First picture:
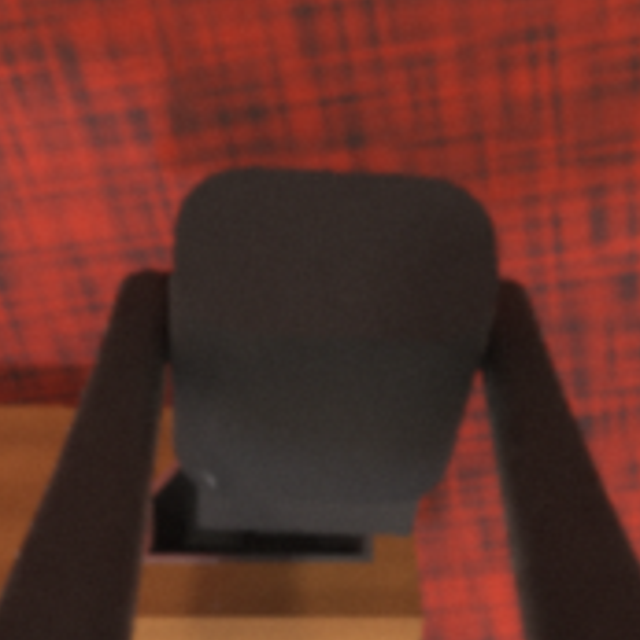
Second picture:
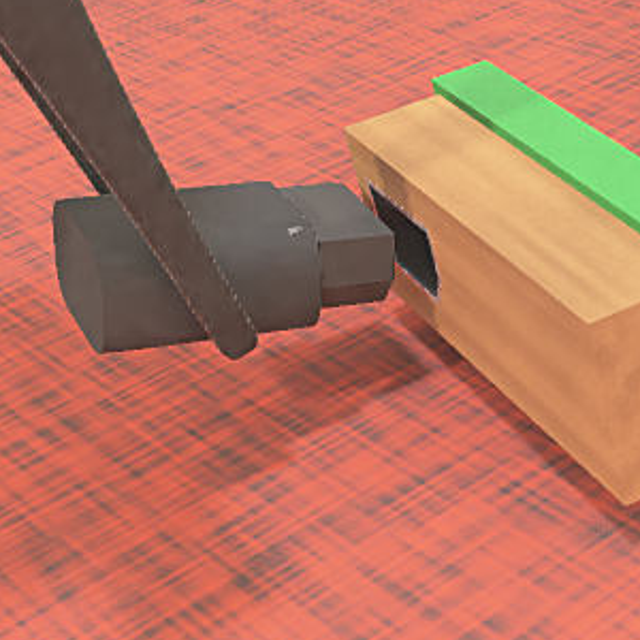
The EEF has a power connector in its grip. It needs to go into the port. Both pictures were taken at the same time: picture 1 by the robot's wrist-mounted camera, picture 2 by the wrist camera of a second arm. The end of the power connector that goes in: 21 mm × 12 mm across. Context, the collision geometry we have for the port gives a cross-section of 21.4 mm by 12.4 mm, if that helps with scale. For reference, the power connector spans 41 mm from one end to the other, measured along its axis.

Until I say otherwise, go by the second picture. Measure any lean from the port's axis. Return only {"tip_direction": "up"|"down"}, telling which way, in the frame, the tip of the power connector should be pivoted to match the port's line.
{"tip_direction": "up"}
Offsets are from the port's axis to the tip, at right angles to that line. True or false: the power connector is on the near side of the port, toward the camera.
False
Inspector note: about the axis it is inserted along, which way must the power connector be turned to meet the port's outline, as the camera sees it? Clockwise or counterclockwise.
counterclockwise
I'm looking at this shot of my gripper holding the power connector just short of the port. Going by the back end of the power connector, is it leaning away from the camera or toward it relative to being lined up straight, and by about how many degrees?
Toward the camera, 7°
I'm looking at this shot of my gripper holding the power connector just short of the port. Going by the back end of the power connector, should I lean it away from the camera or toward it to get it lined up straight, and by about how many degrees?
Away from the camera, 7°
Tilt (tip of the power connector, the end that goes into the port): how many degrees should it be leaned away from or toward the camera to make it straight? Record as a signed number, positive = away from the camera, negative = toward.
-7°
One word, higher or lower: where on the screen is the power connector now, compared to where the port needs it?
higher
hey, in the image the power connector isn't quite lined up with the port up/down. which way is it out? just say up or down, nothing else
up
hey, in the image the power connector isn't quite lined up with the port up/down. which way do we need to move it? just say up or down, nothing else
down
